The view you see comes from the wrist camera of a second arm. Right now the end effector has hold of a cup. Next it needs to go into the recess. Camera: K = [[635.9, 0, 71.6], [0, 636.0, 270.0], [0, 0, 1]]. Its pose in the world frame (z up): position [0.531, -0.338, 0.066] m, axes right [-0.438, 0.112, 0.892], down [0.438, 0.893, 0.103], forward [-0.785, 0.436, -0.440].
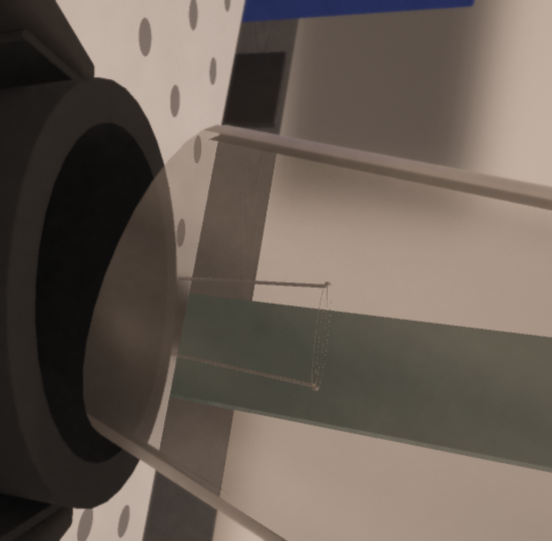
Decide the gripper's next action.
Swing the cup's back end 19 degrees up in the image and 4 degrees farther from the camera, pivoting on its tip. Move the cup 1.1 mm down in the image. Then guide it straight in.

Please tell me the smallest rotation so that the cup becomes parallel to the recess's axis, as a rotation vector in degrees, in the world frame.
[15, -13, 0]

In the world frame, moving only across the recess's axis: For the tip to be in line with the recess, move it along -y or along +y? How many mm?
0.7 mm +y

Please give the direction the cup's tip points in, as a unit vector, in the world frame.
[-0.18, -0.19, -0.97]

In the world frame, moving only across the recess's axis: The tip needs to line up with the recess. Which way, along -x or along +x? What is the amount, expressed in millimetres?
1.0 mm +x
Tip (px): [177, 286]
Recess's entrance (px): [116, 292]
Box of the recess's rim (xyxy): [35, 123, 167, 462]
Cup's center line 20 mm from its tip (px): [313, 341]
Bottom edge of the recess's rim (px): [110, 458]
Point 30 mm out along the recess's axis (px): [329, 300]
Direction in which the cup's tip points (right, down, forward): [-0.80, -0.34, 0.49]
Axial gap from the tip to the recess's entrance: 9.3 mm
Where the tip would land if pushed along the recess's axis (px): [118, 284]
